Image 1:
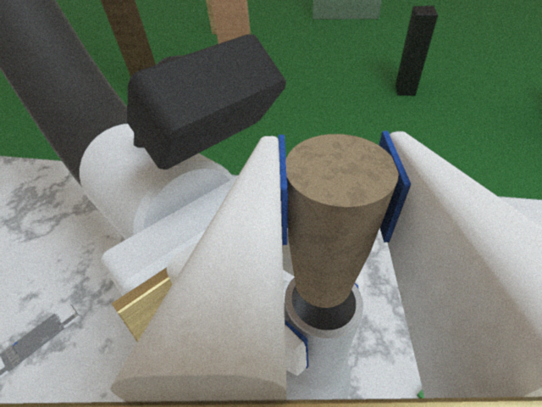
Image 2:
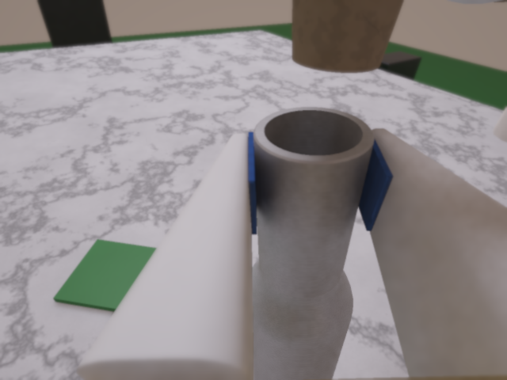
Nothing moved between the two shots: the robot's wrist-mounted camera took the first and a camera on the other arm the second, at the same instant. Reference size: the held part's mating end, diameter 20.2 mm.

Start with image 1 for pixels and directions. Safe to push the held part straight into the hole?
No. Tilt the held part's tail end 4° further from the camera, pivoting on its tip. Shift the held part 1.2 mm to the right and 2.9 mm further from the camera. Then slide it straight in.

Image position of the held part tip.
[322, 281]

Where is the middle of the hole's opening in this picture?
[323, 299]

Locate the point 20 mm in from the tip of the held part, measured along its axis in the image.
[329, 239]

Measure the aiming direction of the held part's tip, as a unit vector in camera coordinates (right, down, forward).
[0.04, 0.69, 0.72]

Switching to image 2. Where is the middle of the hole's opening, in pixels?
[312, 130]

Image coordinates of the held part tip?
[334, 60]

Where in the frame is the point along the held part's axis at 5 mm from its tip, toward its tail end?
[340, 30]

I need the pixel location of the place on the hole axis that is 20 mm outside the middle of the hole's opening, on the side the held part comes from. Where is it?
[321, 25]

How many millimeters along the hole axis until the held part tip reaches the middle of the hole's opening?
14.1 mm

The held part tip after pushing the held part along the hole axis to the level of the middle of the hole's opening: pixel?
[326, 128]

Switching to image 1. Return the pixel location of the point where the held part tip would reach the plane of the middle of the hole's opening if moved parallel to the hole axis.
[318, 306]
